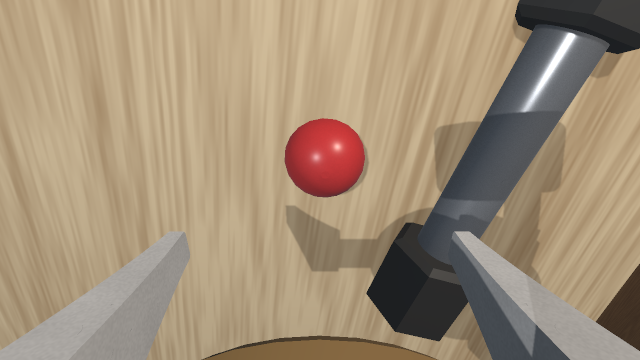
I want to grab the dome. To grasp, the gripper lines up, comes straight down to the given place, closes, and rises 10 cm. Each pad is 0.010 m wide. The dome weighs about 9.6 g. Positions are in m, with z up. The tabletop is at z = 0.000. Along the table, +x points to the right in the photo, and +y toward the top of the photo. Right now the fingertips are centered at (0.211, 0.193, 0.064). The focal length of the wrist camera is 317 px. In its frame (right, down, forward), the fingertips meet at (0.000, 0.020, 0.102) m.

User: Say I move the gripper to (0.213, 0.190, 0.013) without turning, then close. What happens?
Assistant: It slips out of the fingers as they lift.
